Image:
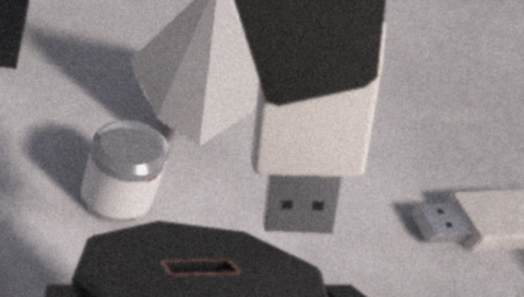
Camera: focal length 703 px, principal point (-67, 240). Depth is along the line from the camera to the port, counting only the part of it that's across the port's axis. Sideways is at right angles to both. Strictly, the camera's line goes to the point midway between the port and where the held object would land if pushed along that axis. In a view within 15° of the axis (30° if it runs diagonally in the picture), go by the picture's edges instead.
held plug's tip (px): (296, 228)
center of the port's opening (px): (200, 267)
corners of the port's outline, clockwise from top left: (163, 262), (227, 260), (238, 272), (171, 274)
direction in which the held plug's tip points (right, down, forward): [0.07, 0.92, 0.38]
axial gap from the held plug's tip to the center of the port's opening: 3.1 mm
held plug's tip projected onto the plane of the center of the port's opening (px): (293, 242)
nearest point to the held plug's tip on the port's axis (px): (202, 252)

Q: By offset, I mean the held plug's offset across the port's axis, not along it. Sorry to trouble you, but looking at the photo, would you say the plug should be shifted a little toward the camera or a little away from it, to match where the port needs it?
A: toward

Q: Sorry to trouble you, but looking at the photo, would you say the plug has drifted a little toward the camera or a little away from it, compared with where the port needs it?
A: away

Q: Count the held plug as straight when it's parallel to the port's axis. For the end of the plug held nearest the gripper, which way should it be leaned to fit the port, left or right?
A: right

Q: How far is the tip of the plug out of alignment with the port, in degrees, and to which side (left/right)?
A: 5 degrees, right

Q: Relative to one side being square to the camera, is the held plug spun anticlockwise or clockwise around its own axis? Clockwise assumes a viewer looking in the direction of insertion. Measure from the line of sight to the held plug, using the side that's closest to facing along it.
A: anticlockwise

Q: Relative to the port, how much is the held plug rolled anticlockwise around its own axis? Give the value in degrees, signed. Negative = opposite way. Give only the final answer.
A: -20
